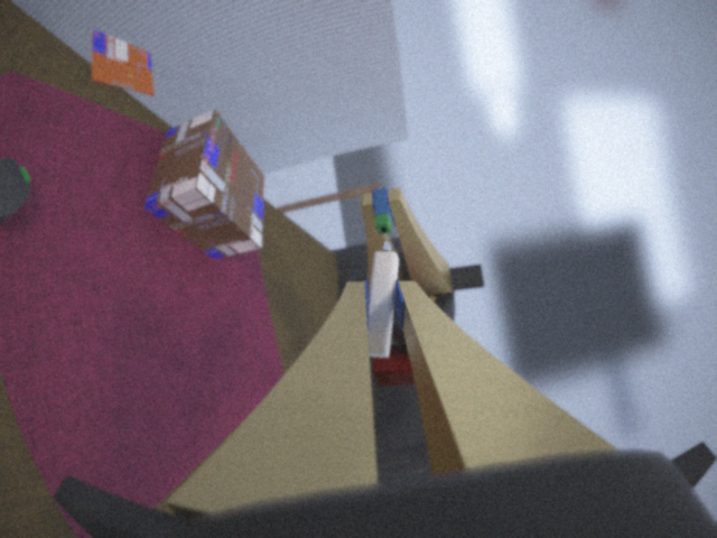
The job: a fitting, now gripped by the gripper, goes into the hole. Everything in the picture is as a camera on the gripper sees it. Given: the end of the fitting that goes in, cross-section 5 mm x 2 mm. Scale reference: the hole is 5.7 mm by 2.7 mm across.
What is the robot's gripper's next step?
Swing the fitting's tail end 8° right, pivoting on its tip. Twist it 2° counterclockwise, as seen from its tail end. Shift the fitting 2 mm left and 26 mm away from the camera. Then push it straight in.
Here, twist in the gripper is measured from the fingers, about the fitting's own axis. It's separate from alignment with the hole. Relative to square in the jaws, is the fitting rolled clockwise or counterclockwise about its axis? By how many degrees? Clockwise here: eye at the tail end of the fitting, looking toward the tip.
Can't tell exactly from this view: probably between 23° clockwise and 21° counterclockwise. I'd look again from closer, or from another side.
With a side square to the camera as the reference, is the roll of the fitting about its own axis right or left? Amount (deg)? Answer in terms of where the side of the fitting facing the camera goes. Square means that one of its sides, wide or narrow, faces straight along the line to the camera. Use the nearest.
Can't tell exactly from this view: somewhere between 30° left and 14° right. I'd look again from closer, or from another side.
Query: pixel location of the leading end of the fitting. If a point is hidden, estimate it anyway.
(387, 244)
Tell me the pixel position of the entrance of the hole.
(383, 229)
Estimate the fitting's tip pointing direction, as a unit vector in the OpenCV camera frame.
[0.13, -0.92, 0.37]
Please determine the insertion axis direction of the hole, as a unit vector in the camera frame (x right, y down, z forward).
[-0.01, -0.91, 0.41]
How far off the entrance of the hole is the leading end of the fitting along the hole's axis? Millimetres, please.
23 mm
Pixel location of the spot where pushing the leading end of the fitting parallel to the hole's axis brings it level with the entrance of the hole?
(385, 200)
